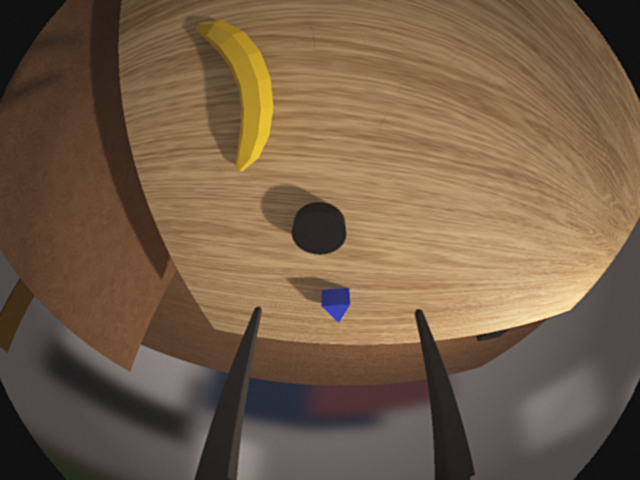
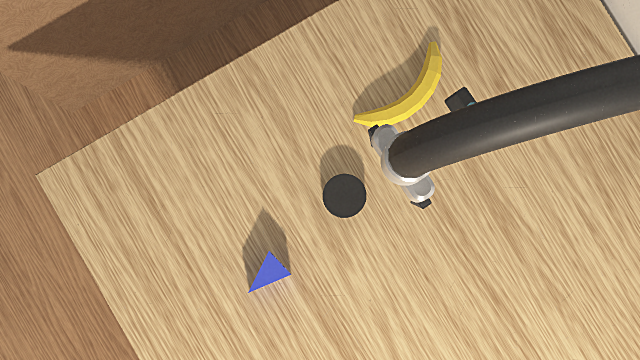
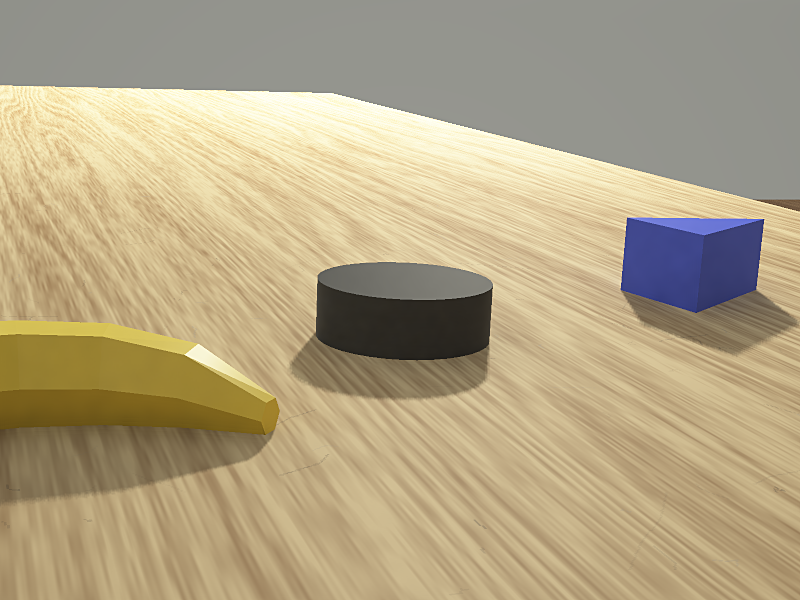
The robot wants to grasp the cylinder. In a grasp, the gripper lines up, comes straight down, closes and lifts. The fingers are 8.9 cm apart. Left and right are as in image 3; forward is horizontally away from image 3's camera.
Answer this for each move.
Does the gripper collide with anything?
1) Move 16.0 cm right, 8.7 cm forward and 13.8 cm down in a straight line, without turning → No
